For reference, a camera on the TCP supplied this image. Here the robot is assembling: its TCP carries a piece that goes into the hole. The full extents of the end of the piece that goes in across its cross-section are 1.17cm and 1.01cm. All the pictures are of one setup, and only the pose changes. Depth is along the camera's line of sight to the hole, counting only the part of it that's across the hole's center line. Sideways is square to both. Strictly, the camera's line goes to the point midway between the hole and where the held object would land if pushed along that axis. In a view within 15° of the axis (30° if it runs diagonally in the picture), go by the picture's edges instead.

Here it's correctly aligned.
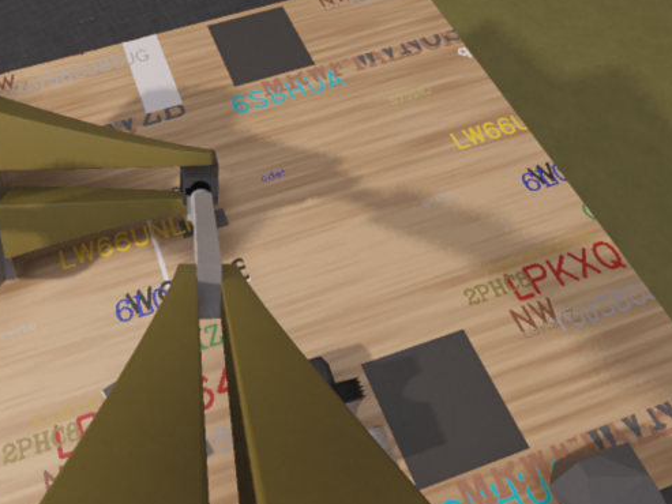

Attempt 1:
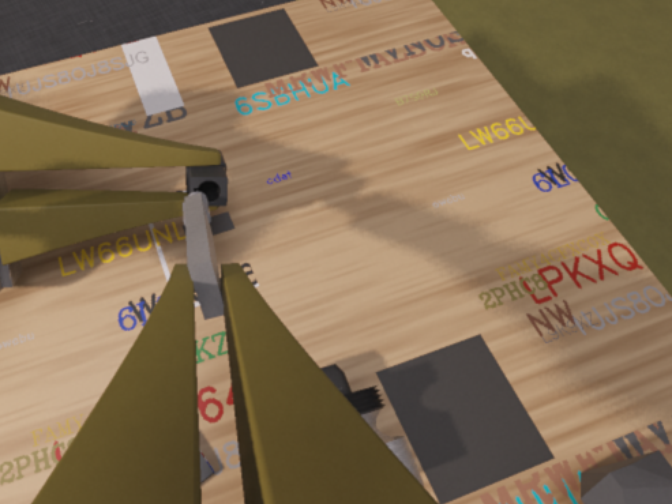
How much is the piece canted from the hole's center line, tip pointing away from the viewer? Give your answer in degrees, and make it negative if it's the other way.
0
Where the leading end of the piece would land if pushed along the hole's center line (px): (196, 201)
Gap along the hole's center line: 0 mm

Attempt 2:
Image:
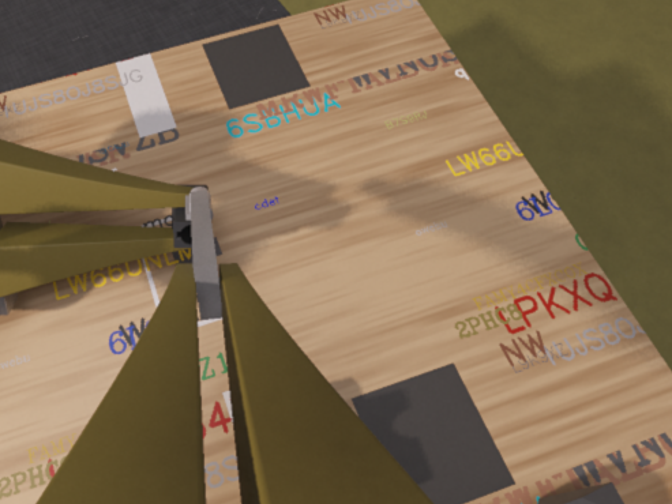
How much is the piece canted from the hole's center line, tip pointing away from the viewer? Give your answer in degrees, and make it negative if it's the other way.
1
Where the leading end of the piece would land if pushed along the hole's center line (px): (199, 196)
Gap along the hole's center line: 0 mm

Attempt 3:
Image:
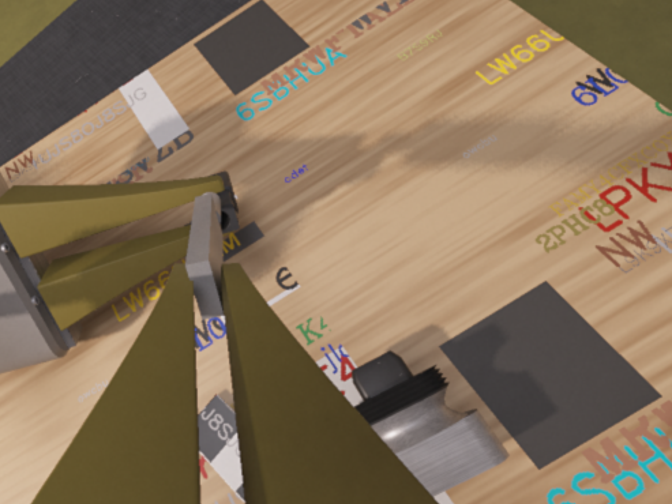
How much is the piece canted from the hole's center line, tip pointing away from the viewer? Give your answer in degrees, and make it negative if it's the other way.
1
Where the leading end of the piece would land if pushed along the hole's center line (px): (209, 200)
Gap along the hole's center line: 2 mm

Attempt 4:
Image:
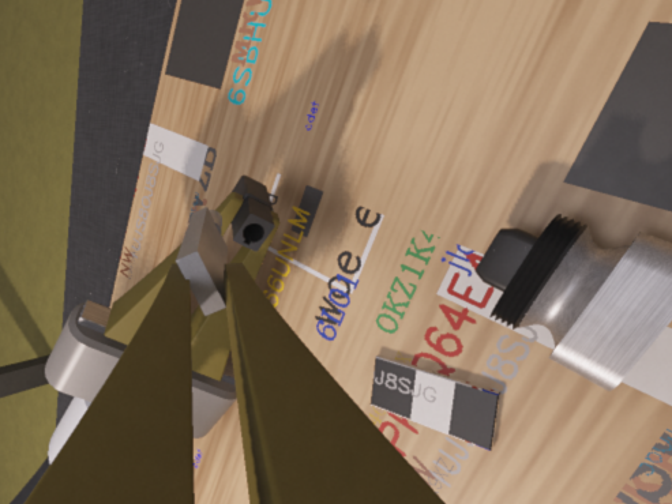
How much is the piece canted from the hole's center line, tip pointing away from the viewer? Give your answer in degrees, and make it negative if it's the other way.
13
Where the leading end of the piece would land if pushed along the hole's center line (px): (211, 214)
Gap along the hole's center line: 5 mm

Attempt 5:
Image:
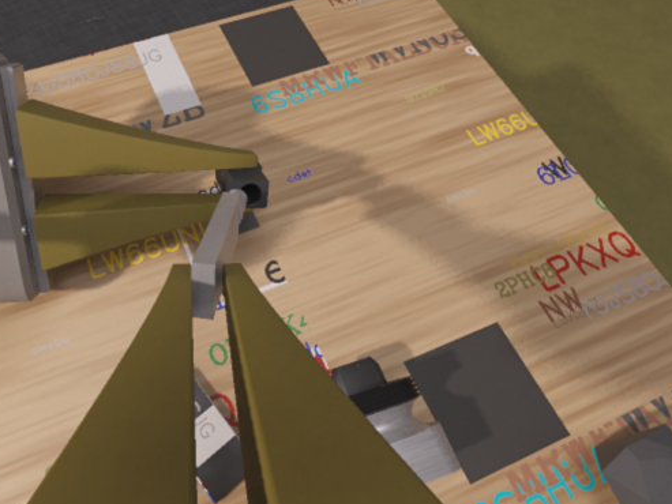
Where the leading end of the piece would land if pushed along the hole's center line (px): (234, 195)
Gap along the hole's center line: 5 mm

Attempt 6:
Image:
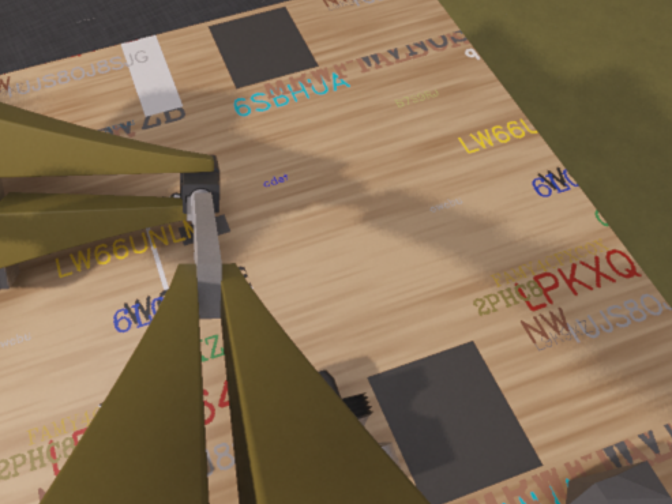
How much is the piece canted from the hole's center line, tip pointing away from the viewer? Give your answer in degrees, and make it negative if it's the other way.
0
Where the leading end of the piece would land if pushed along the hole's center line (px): (201, 198)
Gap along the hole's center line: 0 mm

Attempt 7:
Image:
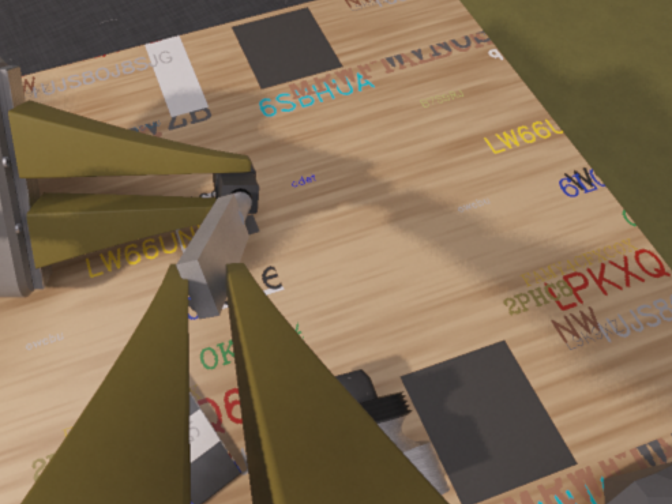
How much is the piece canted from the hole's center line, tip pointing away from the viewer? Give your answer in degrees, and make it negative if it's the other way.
6
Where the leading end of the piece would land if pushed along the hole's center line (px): (240, 199)
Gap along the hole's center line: 3 mm
